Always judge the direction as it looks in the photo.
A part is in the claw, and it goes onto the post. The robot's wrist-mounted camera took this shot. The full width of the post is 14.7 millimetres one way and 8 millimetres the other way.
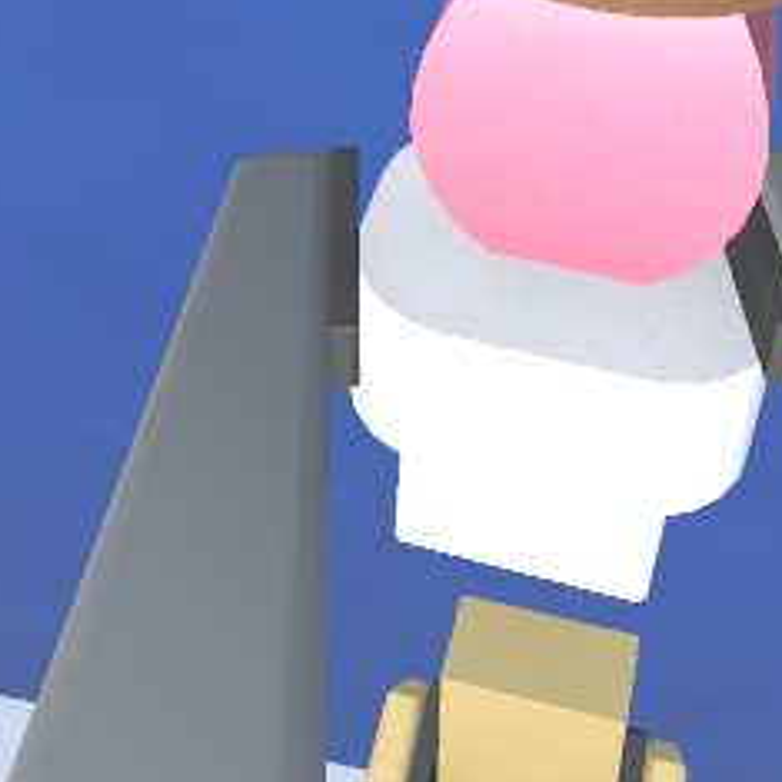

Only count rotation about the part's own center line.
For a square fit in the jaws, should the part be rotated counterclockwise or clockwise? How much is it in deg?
16 degrees counterclockwise
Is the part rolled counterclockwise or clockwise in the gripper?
clockwise
